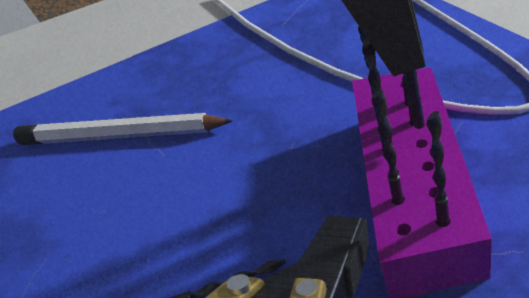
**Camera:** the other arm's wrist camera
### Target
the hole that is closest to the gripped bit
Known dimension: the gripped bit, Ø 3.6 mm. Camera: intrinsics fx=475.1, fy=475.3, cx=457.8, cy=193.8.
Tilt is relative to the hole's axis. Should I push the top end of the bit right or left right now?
Right
